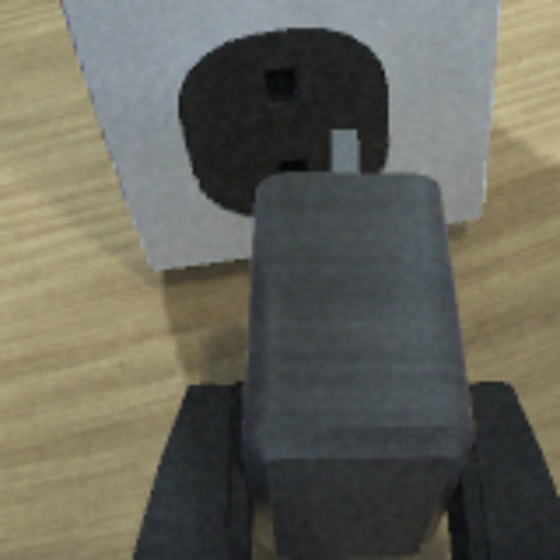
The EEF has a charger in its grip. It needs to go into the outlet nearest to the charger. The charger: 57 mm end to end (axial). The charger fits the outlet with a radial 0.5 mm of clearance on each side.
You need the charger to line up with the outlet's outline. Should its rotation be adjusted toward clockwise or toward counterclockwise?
It should be adjusted toward counterclockwise.
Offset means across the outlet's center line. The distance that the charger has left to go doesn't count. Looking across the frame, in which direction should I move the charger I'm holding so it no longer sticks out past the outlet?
To the left.
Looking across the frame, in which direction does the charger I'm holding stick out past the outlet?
To the right.
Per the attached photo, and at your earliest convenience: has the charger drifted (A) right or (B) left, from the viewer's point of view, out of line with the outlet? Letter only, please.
A
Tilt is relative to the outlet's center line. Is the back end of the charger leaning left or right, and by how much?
Left, 8°
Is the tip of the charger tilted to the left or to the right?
The tip is tilted to the right.
